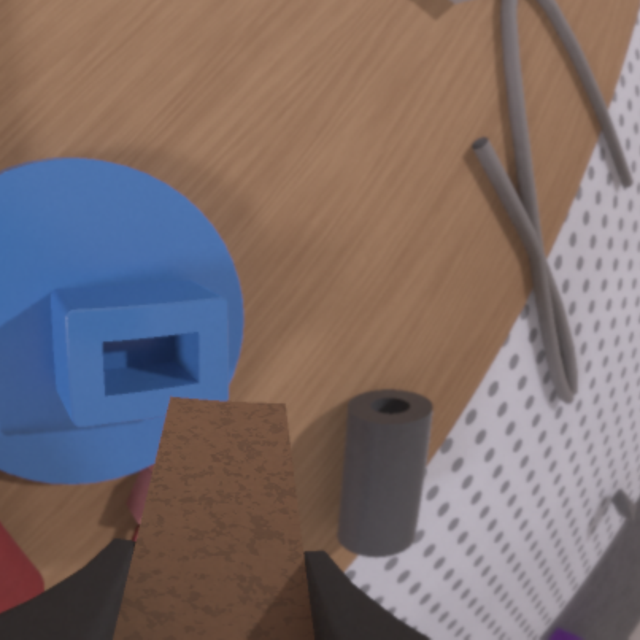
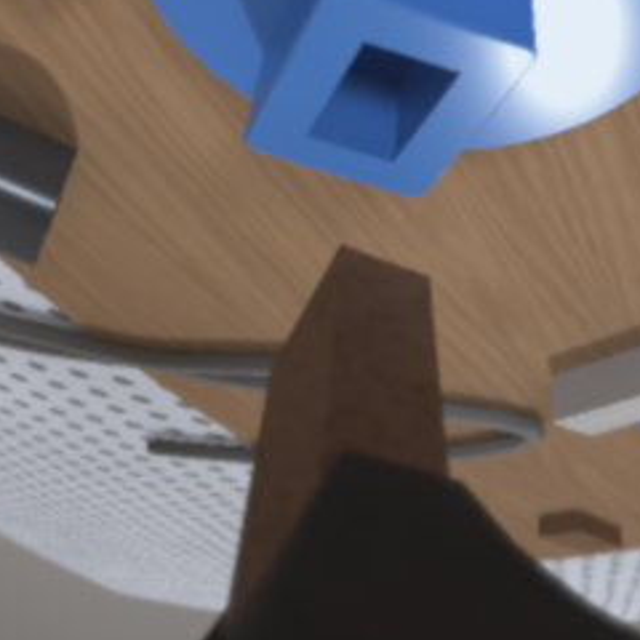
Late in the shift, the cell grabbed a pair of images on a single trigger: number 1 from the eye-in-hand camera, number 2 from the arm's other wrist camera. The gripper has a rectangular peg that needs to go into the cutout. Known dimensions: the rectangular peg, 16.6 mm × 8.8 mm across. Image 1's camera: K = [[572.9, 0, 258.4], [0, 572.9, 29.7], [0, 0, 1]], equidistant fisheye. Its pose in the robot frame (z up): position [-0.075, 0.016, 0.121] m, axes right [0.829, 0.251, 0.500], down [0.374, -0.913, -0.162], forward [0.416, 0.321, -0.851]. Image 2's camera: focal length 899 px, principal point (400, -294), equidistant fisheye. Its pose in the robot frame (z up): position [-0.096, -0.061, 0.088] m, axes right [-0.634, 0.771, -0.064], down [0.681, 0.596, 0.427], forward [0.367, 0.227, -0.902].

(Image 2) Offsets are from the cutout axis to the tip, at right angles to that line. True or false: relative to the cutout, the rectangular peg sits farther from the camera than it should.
True
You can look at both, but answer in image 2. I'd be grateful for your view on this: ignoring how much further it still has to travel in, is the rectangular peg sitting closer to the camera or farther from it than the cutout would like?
farther
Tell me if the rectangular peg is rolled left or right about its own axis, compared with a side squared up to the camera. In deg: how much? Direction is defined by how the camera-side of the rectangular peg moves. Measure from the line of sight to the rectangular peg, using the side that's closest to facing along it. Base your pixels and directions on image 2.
right, 21 degrees
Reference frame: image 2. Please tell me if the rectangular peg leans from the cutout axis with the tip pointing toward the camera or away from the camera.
away
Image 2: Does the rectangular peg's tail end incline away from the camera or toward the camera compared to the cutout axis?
toward
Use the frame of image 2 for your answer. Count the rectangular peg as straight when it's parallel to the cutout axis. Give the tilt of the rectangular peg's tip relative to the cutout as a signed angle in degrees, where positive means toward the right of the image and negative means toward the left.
-2°
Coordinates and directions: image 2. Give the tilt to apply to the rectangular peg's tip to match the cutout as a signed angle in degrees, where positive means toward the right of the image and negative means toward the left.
+2°
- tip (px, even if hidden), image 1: (226, 422)
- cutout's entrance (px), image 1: (152, 364)
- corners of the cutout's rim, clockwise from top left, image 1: (102, 341), (198, 331), (199, 383), (105, 396)
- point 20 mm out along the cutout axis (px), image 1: (197, 407)
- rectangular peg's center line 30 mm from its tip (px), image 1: (218, 568)
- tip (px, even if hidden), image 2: (348, 320)
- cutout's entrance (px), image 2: (379, 106)
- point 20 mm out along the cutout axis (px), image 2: (362, 258)
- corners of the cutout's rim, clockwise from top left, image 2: (364, 41), (461, 72), (393, 162), (305, 135)
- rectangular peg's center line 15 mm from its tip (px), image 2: (342, 419)
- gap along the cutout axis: 26.4 mm
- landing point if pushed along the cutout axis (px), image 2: (372, 115)
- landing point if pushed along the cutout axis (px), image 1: (162, 363)
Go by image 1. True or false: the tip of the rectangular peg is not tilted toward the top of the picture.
False
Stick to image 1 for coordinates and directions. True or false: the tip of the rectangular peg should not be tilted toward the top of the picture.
True
